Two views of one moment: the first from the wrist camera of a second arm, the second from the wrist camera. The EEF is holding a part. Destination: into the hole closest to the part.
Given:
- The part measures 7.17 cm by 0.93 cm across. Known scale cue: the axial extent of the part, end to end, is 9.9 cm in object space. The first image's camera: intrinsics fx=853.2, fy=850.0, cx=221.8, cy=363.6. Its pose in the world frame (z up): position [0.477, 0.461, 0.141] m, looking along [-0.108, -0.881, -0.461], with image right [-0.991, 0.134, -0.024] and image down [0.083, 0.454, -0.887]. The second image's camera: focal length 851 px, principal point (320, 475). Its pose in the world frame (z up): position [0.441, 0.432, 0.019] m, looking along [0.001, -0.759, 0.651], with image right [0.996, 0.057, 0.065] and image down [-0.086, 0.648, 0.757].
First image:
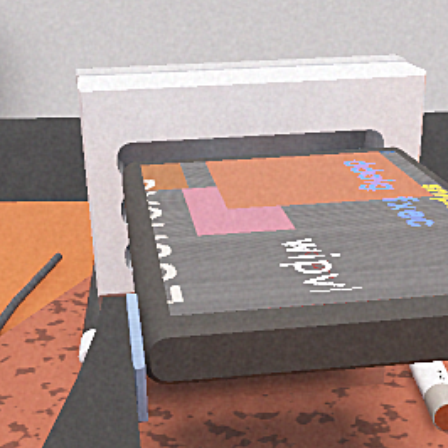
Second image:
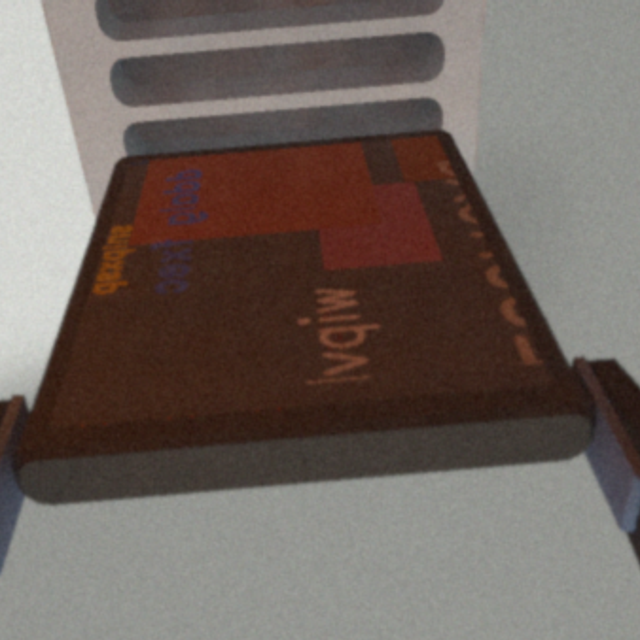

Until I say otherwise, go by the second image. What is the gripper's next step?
It's lined up and straight, so push it straight in.
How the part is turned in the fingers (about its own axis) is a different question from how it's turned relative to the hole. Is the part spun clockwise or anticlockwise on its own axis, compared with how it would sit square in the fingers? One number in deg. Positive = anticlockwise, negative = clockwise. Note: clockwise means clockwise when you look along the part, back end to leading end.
1
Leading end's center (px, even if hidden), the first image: (265, 171)
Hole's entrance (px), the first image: (252, 155)
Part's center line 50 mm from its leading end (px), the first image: (310, 235)
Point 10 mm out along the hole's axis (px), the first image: (259, 164)
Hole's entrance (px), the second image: (283, 132)
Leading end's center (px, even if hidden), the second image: (284, 163)
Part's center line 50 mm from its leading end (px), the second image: (292, 273)
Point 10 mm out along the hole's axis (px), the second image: (284, 148)
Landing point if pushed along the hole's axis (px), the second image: (282, 133)
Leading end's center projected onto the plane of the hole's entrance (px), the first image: (253, 154)
